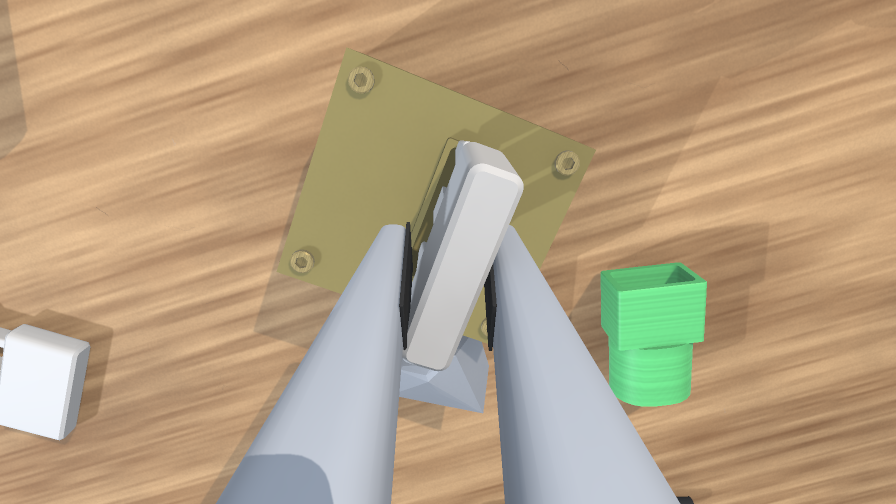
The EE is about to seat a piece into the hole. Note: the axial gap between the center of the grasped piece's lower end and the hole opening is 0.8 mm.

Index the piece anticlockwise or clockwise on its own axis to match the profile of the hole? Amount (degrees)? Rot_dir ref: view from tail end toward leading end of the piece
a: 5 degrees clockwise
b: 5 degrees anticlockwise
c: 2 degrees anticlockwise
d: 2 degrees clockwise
d
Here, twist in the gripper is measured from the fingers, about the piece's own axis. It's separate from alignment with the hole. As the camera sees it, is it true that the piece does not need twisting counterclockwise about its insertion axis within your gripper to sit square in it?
No
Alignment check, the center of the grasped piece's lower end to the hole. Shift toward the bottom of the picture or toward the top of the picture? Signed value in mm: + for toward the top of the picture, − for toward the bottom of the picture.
-3.8
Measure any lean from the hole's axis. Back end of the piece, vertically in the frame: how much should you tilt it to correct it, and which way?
3°, up
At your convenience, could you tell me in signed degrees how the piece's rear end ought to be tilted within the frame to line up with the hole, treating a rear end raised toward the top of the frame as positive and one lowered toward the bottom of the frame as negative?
+3°
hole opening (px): (440, 216)
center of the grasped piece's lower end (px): (449, 202)
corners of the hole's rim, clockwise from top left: (452, 145), (479, 156), (428, 281), (402, 272)
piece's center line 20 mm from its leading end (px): (452, 227)
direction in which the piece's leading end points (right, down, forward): [-0.03, -0.36, 0.93]
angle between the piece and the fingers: 23 degrees
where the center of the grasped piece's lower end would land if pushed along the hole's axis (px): (449, 201)
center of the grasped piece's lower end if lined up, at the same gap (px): (440, 217)
